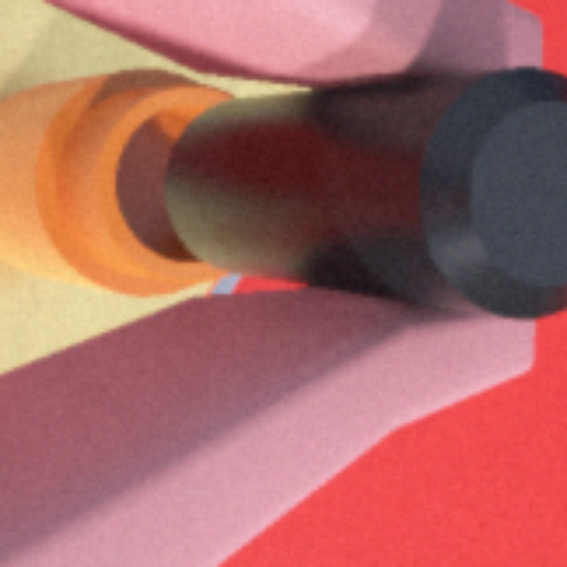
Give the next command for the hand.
Move the grasped rod 2.3 mm to the far side. Then guide it straight in.
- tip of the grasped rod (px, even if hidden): [241, 186]
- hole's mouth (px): [193, 183]
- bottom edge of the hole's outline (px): [191, 263]
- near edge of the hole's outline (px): [115, 181]
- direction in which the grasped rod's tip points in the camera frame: [-0.53, -0.03, 0.85]
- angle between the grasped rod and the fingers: 61°
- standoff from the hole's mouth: 17.0 mm
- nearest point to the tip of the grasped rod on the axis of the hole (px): [268, 185]
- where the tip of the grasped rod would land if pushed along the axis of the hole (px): [169, 184]
